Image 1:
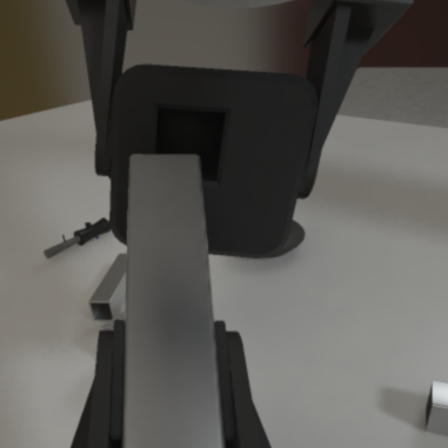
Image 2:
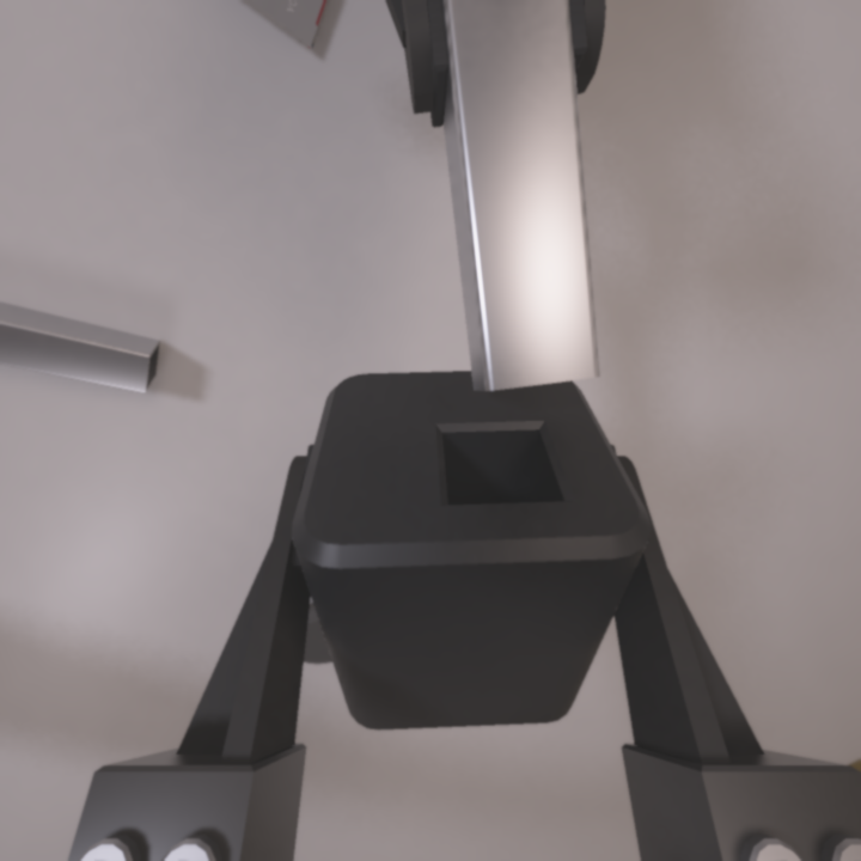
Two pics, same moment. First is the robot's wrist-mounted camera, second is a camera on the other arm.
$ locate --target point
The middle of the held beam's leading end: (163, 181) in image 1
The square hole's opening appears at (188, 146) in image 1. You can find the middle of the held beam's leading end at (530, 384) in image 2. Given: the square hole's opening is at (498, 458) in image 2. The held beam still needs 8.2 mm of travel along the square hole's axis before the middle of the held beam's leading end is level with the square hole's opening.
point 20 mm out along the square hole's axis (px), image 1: (189, 160)
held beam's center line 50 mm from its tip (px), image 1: (168, 397)
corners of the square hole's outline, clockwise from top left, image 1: (157, 107), (226, 112), (216, 182), (152, 177)
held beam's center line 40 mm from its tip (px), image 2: (500, 85)
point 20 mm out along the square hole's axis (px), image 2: (512, 328)
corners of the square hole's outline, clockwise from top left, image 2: (442, 427), (539, 424), (566, 495), (448, 499)
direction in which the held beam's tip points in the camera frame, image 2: [0.12, 0.99, 0.12]
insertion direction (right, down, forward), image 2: [0.01, 0.78, 0.63]
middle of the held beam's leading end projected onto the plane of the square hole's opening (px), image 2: (523, 428)
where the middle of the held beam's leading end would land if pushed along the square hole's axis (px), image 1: (164, 174)
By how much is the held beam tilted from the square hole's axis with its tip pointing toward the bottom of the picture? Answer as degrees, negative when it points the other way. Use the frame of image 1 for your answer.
-32
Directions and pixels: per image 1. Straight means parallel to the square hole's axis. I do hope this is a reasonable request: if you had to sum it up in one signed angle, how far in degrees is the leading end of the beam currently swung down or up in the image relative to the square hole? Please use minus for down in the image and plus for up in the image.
+32°
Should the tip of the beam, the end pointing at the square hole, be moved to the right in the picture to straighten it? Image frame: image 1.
Yes
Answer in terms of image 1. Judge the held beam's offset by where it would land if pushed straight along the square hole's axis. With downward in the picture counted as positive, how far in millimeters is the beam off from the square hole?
+6.4 mm
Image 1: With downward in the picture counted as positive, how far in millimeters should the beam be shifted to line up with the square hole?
-6.4 mm
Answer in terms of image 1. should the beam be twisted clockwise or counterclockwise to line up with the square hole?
clockwise
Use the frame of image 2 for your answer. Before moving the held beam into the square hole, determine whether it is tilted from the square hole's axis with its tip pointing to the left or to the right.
right
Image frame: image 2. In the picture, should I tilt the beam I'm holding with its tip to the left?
Yes
